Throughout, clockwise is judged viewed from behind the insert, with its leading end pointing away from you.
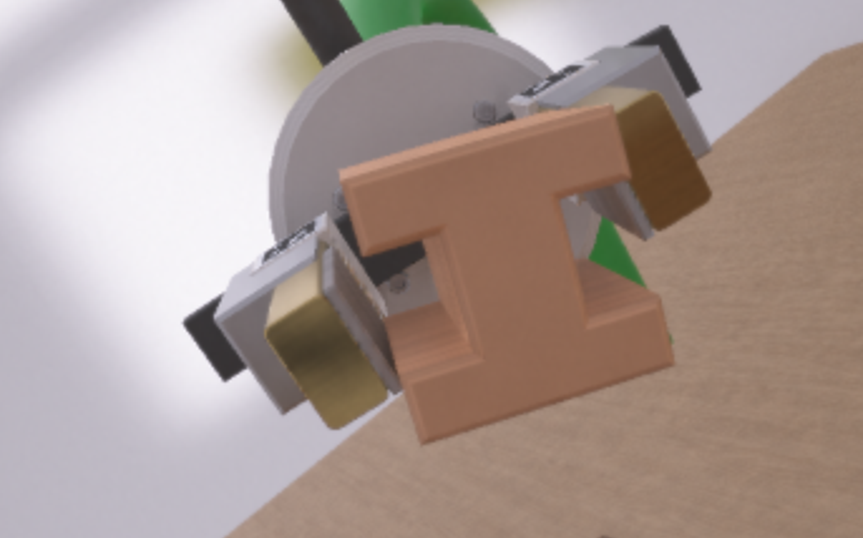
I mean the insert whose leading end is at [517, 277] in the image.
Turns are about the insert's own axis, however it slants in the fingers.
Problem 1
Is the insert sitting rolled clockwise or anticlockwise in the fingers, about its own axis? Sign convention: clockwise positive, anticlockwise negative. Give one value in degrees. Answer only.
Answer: -16
